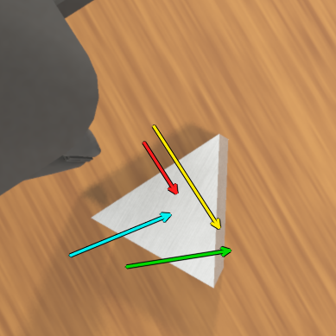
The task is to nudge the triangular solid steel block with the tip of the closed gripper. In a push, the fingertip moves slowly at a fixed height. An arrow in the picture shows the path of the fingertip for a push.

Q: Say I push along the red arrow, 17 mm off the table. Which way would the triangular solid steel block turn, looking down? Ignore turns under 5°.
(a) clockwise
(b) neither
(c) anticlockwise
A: b
